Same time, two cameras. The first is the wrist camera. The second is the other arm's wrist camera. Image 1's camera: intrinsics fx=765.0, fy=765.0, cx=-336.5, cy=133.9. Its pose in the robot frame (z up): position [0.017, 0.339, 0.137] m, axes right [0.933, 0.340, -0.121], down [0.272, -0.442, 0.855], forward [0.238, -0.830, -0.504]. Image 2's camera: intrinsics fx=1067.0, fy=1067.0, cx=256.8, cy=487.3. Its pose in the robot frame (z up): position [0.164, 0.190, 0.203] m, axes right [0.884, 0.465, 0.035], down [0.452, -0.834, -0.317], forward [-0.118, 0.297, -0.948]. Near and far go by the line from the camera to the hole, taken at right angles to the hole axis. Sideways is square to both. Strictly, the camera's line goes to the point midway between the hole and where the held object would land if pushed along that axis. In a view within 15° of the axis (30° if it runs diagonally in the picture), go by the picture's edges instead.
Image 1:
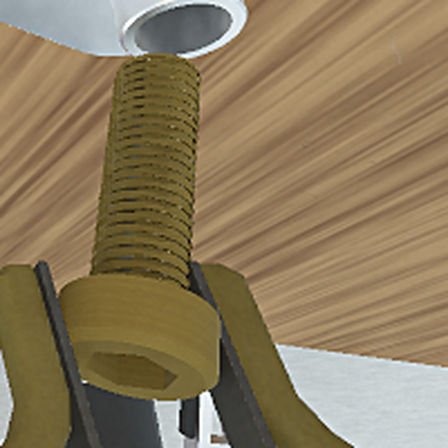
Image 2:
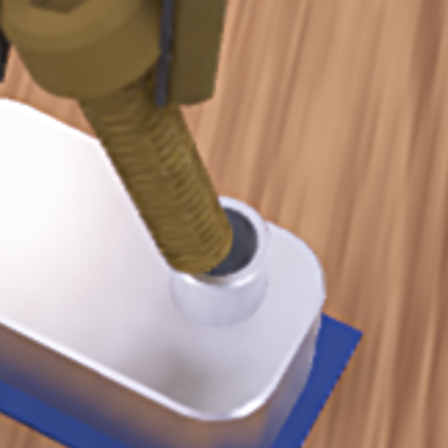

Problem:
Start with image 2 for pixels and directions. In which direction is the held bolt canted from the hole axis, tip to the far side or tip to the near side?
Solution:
near side
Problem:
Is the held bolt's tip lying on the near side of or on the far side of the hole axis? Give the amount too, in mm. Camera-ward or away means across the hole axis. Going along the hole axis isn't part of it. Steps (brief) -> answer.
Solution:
Image 2: tip at (197, 244), hole at (218, 240)
Image 1: tip at (157, 76), hole at (182, 30)
Let g be the gap along the axis, d the offset away from image 2's camera, and s the offset to the right in image 2
s ≈ -3.3 mm
In image 2 it looks -0.6 mm out along the axis: 0.52 g + 0.85 d + 0.01 s = -0.6
In image 1 it looks 6.1 mm out along the axis: 0.82 g - 0.51 d + 0.27 s = 6.1
Solving: g = 5.9 mm, d = -4.3 mm
Answer: 4.3 mm to the near side
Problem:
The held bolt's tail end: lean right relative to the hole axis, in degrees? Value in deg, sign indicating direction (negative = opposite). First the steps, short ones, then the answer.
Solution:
Tip at (197, 244)
30 mm back along its center line: (133, 112)
If it were straight, that would be at (193, 121)
The difference has a component of 61.1 px left
At about 7.66 px/mm, that's 61.1 / 7.66 = 8.0 mm
Its tail end leans asin(8.0 / 30) = 15° that way, so its tip points right
Answer: -15
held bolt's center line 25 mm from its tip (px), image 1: (145, 201)
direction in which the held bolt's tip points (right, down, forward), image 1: [0.39, -0.77, 0.50]
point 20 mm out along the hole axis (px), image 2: (218, 167)
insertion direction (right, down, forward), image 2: [-0.04, 0.32, 0.95]
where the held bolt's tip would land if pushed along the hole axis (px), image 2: (198, 264)
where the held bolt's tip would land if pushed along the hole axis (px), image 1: (149, 47)
